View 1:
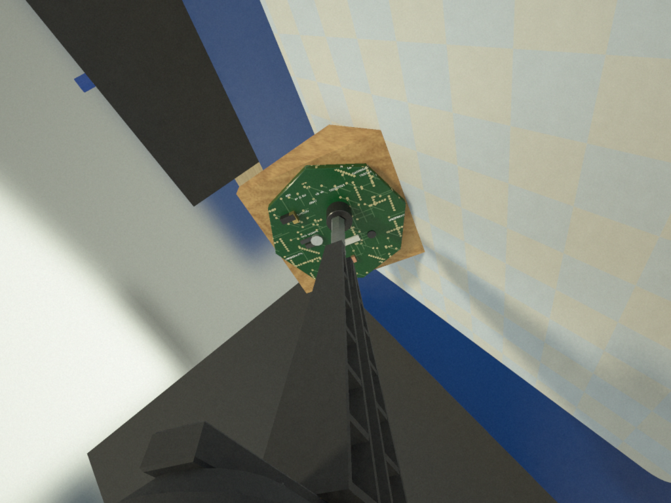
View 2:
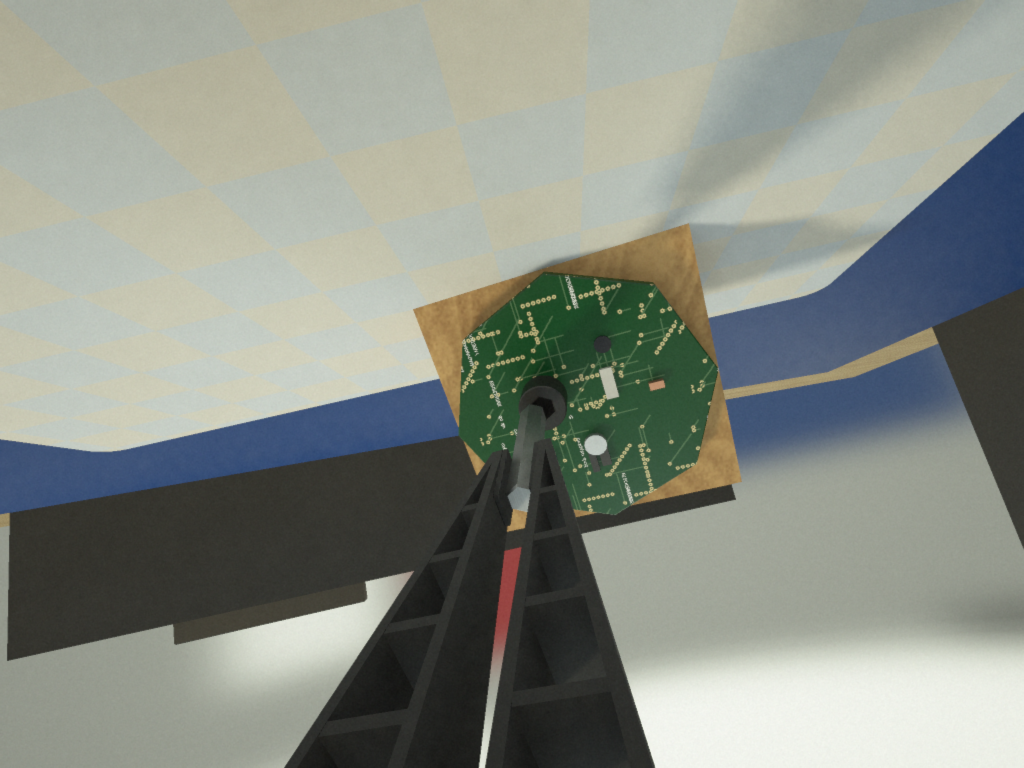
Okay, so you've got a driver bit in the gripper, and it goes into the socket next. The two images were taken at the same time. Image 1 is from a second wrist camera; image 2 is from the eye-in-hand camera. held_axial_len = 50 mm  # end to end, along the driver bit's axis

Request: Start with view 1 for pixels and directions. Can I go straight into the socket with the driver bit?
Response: Not yet. Shift the driver bit 1.0 mm right and 2.7 mm away from the camera. Then push it straight in.
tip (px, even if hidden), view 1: (337, 221)
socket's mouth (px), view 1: (339, 222)
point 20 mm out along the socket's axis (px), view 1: (340, 241)
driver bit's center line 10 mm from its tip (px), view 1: (337, 231)
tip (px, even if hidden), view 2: (533, 414)
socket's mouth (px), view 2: (542, 409)
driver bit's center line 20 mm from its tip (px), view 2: (529, 443)
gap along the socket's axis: 3.3 mm
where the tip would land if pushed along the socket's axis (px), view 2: (534, 410)
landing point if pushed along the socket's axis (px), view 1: (337, 218)
